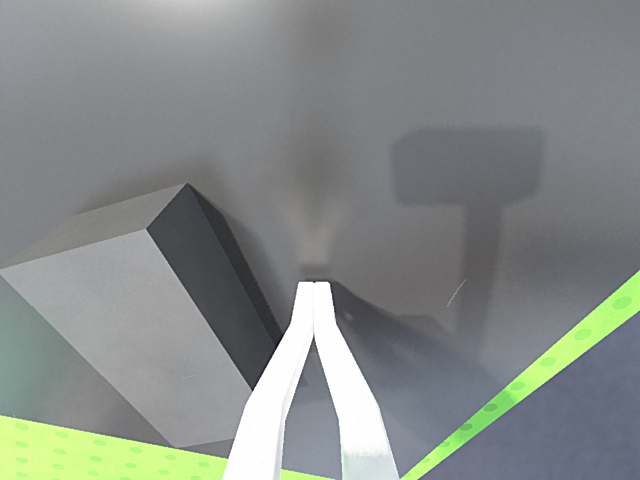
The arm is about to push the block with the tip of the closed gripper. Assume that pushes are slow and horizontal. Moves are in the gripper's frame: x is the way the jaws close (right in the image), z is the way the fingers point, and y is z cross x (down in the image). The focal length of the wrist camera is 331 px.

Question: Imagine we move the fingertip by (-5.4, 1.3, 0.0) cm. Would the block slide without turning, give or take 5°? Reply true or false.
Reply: true

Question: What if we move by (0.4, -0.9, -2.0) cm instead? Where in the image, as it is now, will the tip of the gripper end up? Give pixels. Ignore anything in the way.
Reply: (322, 302)
